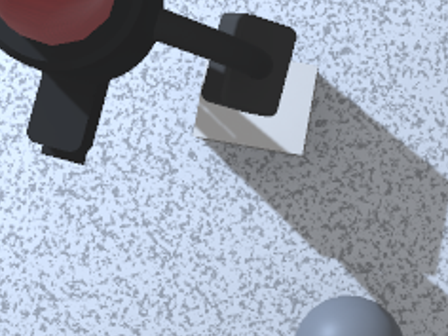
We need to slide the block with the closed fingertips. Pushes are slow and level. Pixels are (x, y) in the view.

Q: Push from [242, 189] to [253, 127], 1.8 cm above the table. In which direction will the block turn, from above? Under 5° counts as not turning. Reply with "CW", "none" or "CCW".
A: none

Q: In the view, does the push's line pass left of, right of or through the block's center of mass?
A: Through it

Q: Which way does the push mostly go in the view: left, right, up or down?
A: up
